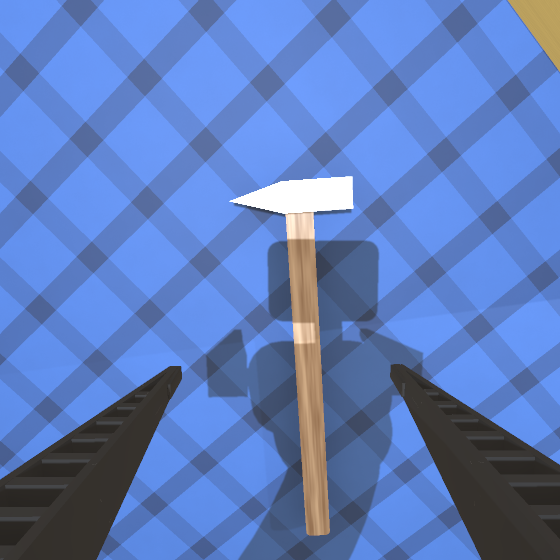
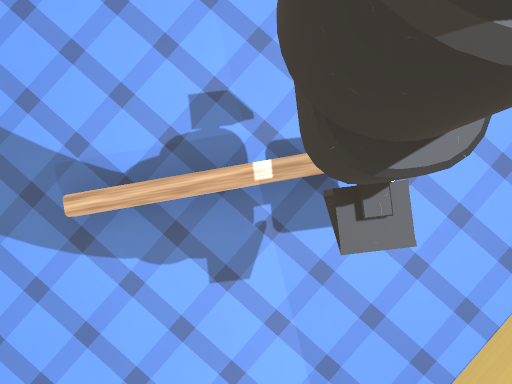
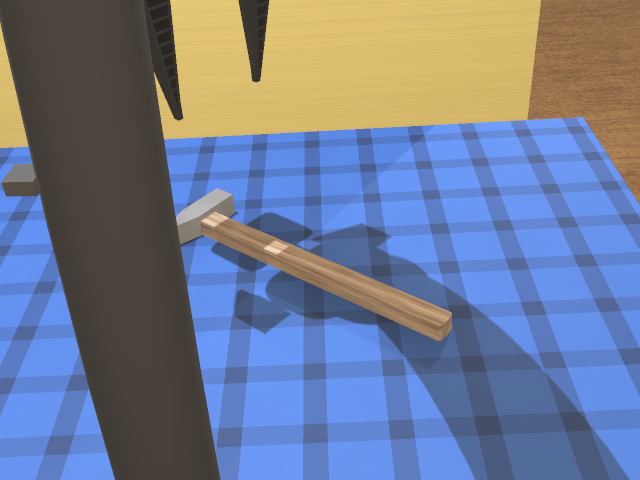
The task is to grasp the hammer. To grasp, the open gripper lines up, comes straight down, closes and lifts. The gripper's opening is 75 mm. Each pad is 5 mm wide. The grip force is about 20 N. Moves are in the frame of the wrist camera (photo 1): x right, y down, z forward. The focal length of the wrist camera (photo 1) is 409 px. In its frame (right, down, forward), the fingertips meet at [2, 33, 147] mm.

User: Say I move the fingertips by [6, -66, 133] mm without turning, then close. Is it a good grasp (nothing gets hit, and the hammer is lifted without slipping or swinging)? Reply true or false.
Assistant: true
